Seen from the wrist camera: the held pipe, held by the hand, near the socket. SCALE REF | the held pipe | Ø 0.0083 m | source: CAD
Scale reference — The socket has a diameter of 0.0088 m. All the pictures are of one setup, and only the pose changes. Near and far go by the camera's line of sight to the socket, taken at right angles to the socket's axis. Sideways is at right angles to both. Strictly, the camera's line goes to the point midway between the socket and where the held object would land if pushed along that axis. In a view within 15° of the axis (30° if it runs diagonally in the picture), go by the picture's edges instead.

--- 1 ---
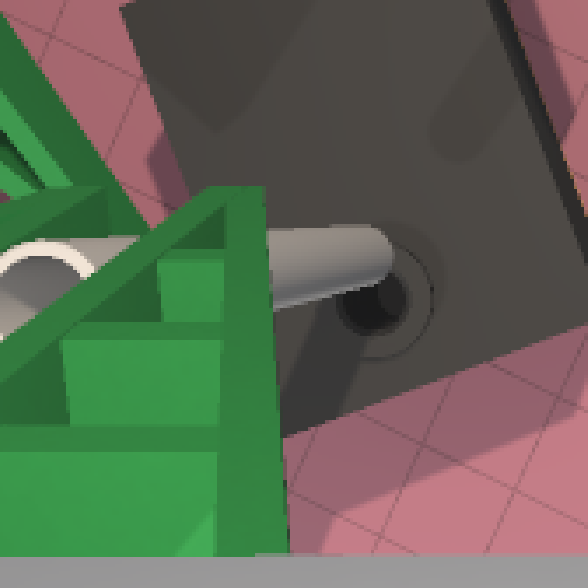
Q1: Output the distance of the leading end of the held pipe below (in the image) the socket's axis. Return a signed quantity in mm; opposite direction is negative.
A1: -6

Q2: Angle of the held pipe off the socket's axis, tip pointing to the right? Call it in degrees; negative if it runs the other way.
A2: -1
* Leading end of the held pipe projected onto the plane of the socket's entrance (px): [374, 254]

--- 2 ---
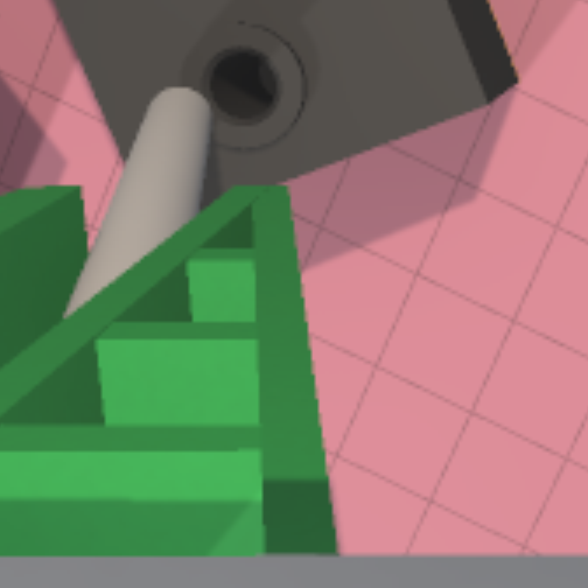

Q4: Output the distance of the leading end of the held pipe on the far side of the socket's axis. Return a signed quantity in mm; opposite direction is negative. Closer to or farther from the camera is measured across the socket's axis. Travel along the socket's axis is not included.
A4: 9

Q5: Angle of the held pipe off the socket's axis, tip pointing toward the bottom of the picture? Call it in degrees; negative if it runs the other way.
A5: -7
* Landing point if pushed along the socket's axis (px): [182, 117]

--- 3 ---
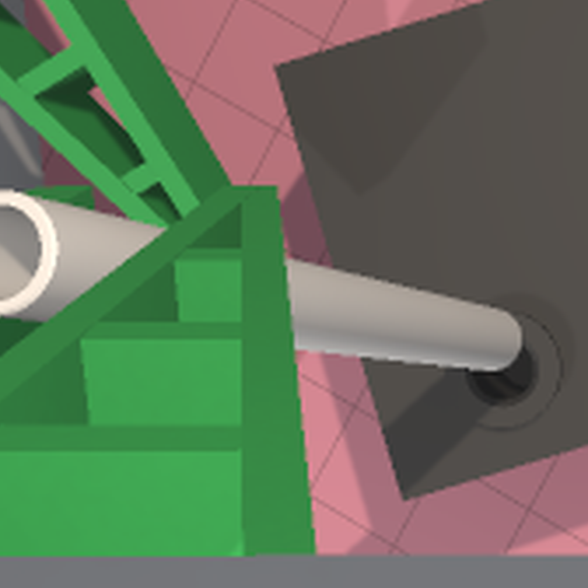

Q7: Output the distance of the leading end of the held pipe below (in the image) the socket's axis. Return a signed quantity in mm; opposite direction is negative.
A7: -5

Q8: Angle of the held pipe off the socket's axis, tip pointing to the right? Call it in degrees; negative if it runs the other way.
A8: 7
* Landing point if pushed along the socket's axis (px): [505, 335]

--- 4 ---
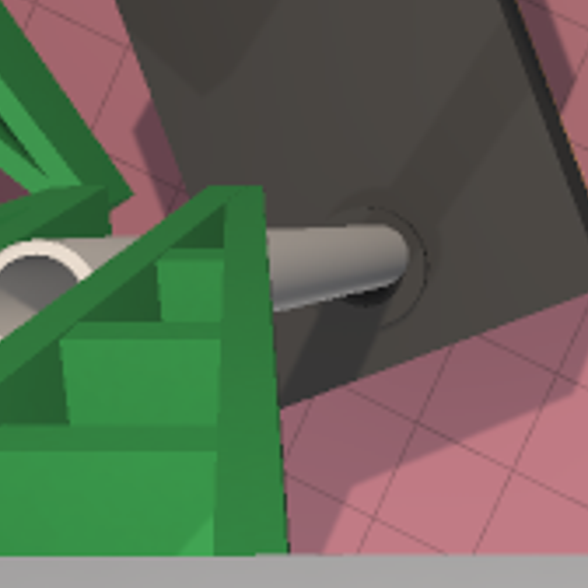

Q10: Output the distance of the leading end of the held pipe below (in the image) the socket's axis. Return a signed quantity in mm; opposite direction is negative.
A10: -2

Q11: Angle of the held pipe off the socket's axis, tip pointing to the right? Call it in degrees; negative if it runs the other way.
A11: 0
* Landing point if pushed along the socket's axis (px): [377, 255]

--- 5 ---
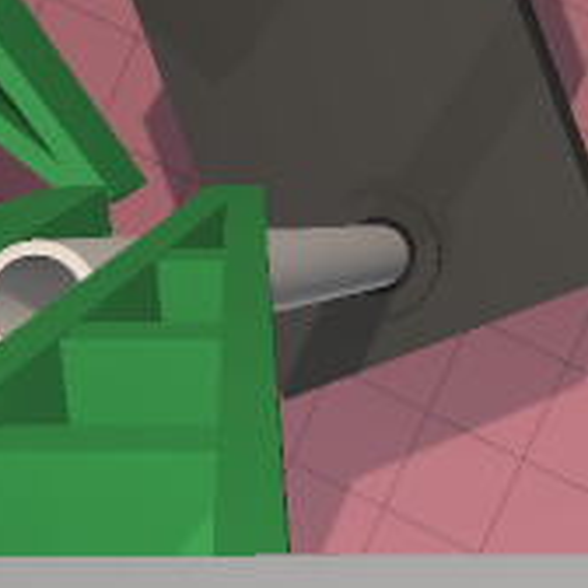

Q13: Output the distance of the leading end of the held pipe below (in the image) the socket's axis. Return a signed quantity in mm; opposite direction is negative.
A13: 0

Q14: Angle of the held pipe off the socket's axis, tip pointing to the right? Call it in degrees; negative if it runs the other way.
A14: 0
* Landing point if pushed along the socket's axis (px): [377, 255]

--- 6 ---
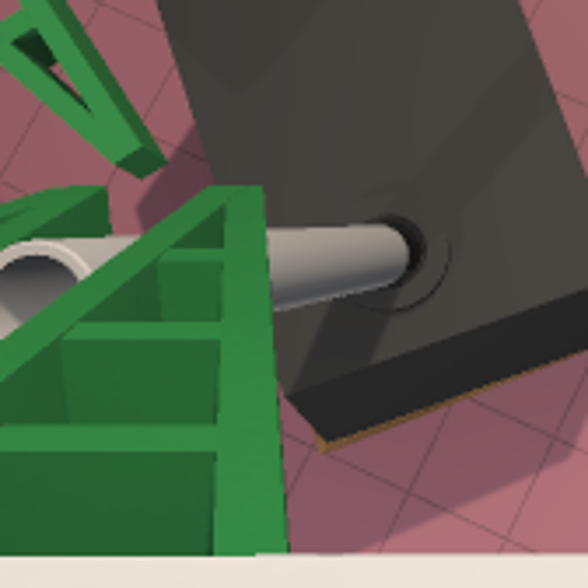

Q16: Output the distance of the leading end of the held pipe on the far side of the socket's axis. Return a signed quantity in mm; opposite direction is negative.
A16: -1

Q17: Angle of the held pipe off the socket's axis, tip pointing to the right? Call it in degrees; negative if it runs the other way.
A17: 10
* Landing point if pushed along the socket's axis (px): [380, 261]

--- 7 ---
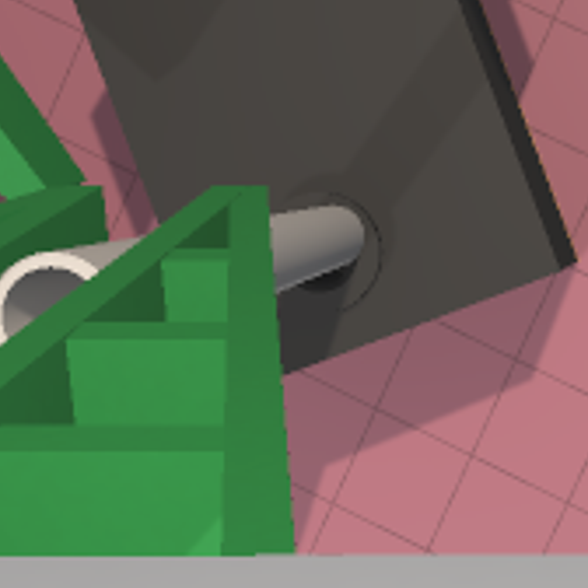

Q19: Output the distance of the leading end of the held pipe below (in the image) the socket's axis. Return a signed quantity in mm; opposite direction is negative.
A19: -2

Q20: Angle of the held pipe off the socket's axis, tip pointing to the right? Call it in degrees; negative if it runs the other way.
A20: -3
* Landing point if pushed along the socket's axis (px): [333, 236]

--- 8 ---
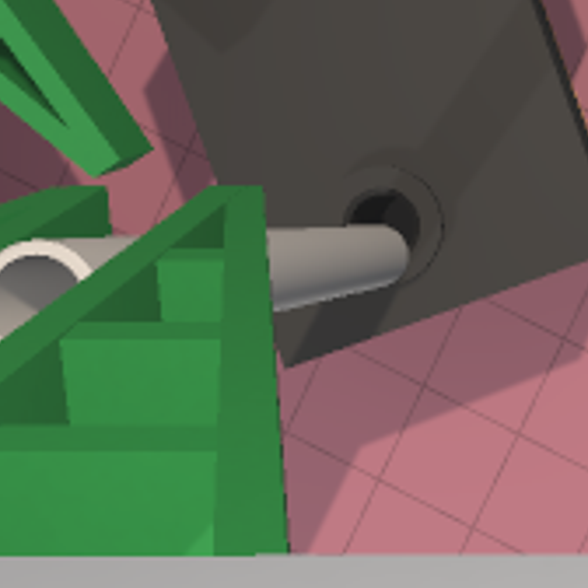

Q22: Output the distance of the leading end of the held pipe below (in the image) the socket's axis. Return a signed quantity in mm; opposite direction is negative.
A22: 4

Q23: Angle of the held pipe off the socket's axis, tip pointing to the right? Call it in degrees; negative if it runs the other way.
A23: 1
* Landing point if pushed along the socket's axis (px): [379, 255]
